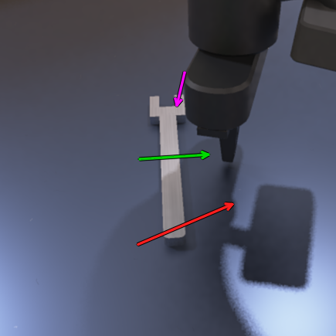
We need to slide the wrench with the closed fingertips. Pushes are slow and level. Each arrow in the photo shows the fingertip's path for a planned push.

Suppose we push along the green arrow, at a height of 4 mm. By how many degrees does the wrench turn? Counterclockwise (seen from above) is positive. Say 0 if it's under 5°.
28
